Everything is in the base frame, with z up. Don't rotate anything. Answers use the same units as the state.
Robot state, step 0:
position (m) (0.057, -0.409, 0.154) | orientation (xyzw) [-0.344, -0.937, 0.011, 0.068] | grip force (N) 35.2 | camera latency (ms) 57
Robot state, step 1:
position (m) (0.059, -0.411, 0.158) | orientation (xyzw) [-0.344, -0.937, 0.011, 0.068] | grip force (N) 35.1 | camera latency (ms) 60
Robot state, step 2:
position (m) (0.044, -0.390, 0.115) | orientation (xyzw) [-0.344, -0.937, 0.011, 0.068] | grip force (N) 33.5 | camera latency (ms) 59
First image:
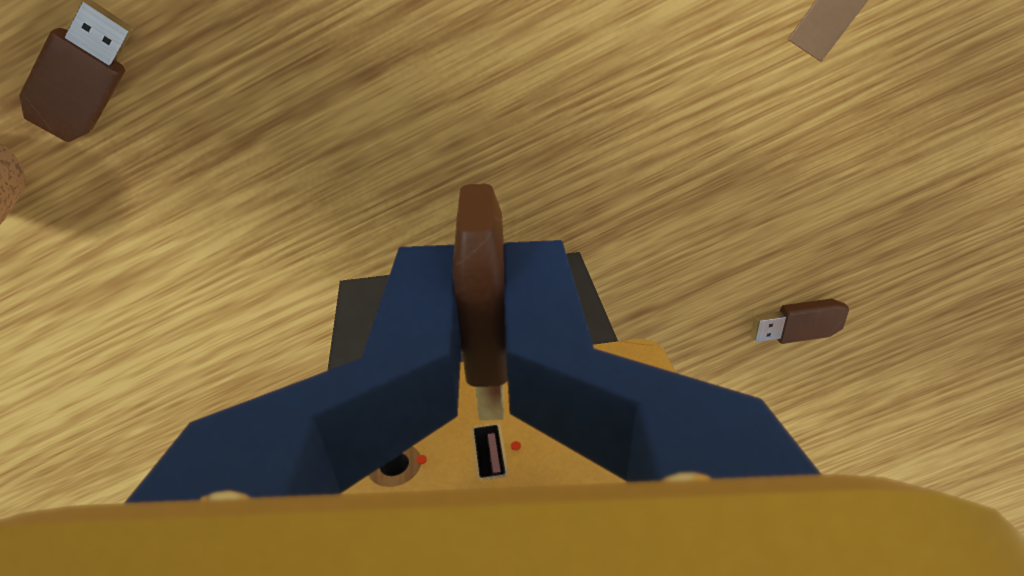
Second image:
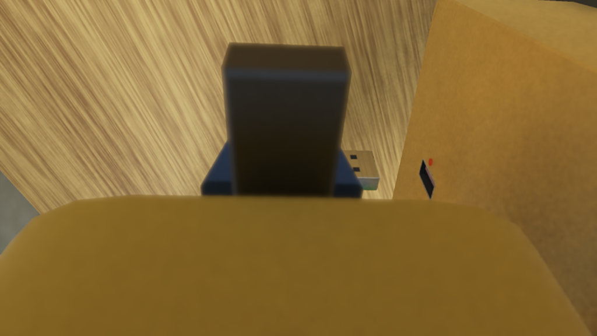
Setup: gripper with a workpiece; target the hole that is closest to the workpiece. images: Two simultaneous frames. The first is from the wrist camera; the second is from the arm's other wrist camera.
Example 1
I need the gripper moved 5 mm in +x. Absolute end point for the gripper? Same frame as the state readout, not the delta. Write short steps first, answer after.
Now at (0.044, -0.390, 0.115)
Move by (0.005, 0.000, 0.000)
x: 0.044 + 0.005 = 0.049
y: -0.390 + 0.000 = -0.390
z: 0.115 + 0.000 = 0.115
=> (0.049, -0.390, 0.115)

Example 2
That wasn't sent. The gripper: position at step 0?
(0.057, -0.409, 0.154)
